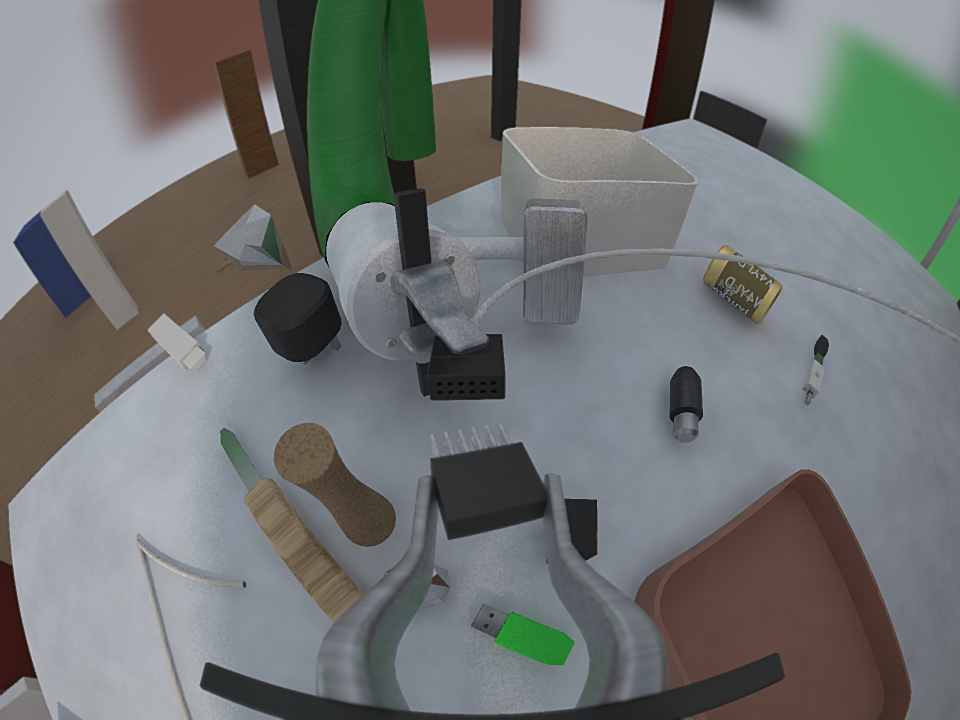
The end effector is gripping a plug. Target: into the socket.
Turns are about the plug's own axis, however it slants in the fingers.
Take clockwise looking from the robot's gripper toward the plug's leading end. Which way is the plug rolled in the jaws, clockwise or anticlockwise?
clockwise

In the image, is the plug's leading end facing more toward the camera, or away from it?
away
